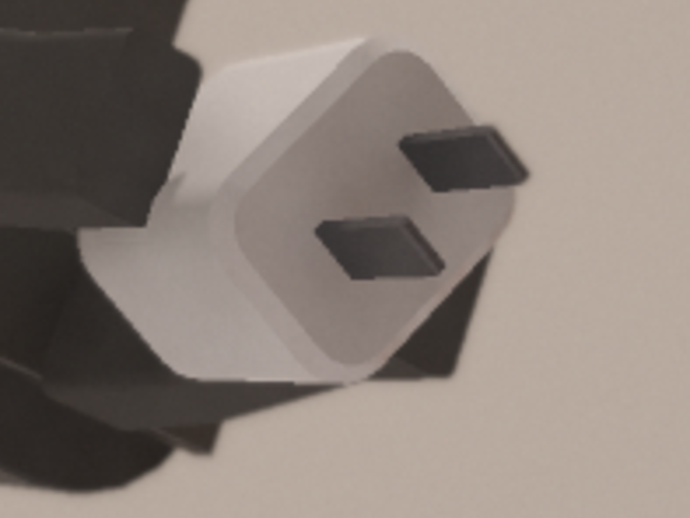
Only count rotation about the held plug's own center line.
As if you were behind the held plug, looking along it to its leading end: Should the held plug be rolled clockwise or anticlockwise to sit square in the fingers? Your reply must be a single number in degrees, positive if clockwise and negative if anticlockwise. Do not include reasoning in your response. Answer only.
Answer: 25
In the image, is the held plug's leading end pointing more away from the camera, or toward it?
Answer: Toward
